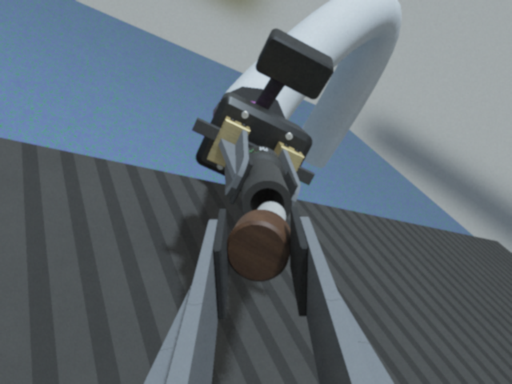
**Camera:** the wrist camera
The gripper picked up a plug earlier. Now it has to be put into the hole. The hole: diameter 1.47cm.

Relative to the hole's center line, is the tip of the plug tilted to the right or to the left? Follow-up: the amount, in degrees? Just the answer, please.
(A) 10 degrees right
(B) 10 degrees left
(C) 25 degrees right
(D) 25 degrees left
A

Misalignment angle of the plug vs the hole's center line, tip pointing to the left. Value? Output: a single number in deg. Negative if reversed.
-10

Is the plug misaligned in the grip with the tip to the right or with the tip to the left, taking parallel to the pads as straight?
right

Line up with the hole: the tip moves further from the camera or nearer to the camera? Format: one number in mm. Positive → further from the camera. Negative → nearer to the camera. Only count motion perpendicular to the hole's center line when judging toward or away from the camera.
0.5

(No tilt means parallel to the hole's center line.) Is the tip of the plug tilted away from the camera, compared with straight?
Yes

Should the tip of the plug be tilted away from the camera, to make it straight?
No
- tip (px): x=270, y=216
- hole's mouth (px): x=267, y=204
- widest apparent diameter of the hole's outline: 34 px
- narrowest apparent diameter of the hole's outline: 32 px
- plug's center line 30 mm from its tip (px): x=260, y=243
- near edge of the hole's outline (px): x=263, y=188
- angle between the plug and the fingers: 13 degrees
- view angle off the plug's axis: 18 degrees
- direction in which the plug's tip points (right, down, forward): [0.14, -0.20, 0.97]
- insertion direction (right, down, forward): [-0.05, -0.28, 0.96]
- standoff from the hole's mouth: 15.4 mm
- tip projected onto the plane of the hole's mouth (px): x=267, y=203
